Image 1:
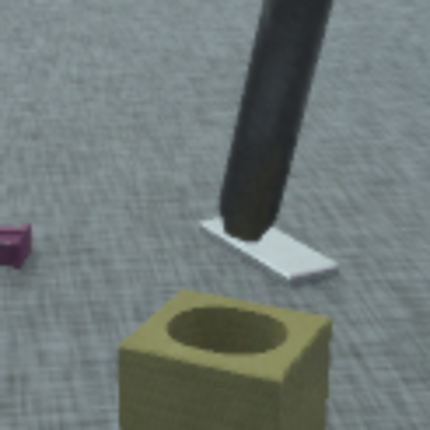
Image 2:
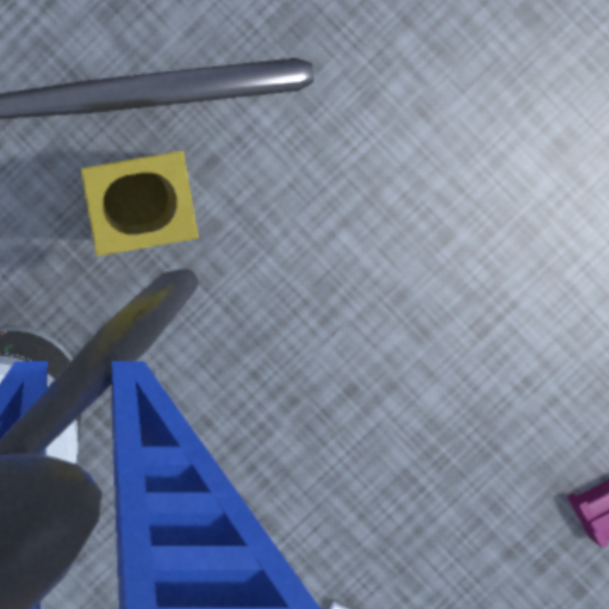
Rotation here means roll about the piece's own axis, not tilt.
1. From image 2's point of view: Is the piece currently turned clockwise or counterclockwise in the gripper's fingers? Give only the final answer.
counterclockwise

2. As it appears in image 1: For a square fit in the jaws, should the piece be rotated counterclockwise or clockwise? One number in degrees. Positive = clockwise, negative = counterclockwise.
+14

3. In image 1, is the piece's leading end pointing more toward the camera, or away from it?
away

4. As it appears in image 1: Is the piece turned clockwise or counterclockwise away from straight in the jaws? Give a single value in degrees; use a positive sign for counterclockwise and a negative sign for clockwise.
+14
